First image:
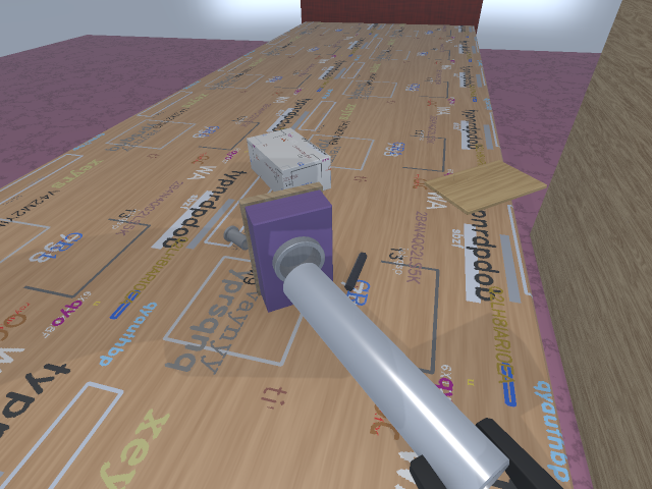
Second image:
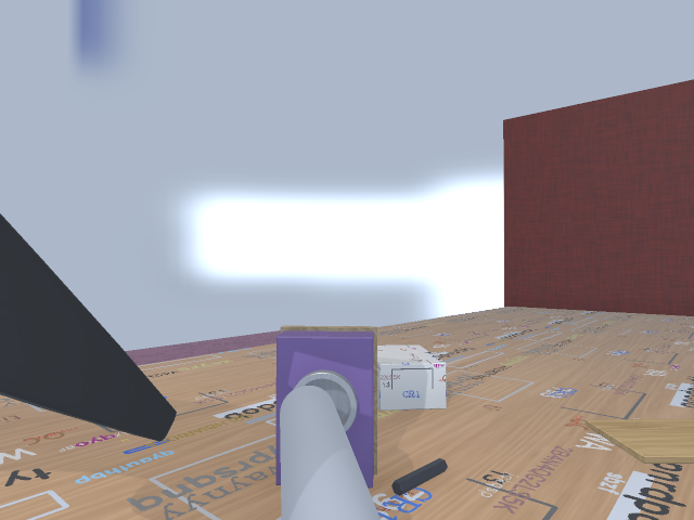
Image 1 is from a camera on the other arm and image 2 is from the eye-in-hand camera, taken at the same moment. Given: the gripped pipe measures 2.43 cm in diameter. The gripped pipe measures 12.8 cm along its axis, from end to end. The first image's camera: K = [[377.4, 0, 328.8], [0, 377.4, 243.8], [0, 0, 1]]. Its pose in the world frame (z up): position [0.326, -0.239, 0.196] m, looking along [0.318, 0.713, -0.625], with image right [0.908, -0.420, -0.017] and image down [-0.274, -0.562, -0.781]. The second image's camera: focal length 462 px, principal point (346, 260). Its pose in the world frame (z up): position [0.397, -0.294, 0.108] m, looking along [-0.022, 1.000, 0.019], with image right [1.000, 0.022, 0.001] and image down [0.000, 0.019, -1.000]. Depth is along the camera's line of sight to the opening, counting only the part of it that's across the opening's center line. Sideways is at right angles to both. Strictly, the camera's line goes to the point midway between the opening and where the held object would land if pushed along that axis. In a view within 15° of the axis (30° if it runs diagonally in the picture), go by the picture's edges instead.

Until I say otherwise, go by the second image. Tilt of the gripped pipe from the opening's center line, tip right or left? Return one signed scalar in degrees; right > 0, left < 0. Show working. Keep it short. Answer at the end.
Tip at (307, 413)
50 mm back along its center line: (317, 461)
If it were straight, that would be at (285, 459)
The difference has a component of 29.7 px right
At about 3.01 px/mm, that's 29.7 / 3.01 = 9.9 mm
Its tail end leans asin(9.9 / 50) = 11° that way, so its tip points left
Answer: -11
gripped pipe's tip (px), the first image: (301, 280)
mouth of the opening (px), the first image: (300, 263)
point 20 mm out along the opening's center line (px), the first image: (312, 285)
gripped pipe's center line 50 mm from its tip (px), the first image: (355, 339)
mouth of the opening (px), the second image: (322, 406)
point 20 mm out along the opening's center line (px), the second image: (317, 420)
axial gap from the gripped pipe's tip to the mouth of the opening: 15.9 mm
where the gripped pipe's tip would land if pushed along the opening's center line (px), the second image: (312, 402)
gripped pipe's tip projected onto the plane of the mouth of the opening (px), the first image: (293, 263)
